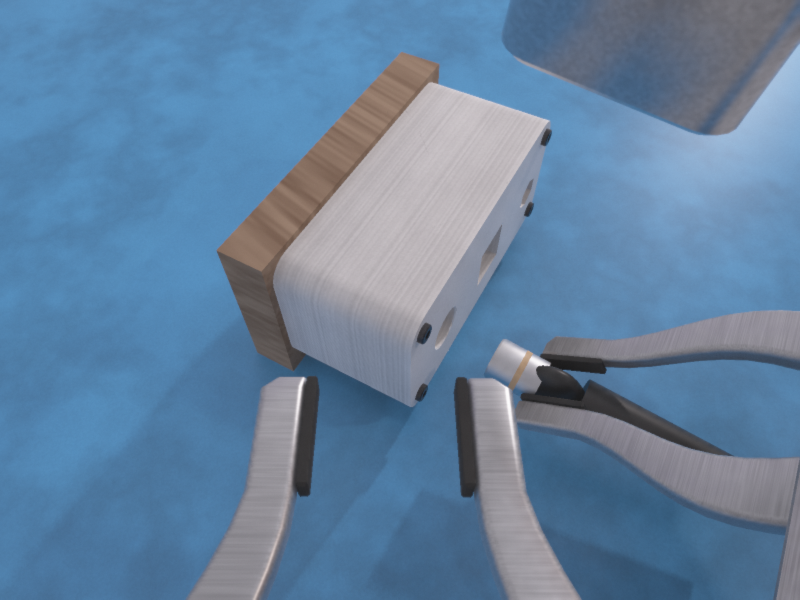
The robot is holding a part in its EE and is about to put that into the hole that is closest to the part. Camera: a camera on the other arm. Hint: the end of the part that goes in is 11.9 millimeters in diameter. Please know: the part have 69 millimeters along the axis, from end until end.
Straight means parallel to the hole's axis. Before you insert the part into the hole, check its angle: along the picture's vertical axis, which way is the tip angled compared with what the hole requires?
Up
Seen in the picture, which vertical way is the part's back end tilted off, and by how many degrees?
Down, 4°
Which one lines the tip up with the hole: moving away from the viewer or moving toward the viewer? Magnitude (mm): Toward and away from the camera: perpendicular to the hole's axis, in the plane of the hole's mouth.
0 mm
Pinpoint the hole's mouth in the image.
[445, 328]
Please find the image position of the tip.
[493, 357]
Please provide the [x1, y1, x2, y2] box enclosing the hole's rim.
[435, 307, 455, 348]
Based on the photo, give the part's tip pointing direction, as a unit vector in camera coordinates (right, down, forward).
[-0.85, -0.46, 0.24]
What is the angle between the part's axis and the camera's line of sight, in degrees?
87°
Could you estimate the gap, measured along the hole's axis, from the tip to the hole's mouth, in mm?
15 mm
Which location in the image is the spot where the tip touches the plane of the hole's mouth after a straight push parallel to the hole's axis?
[443, 333]
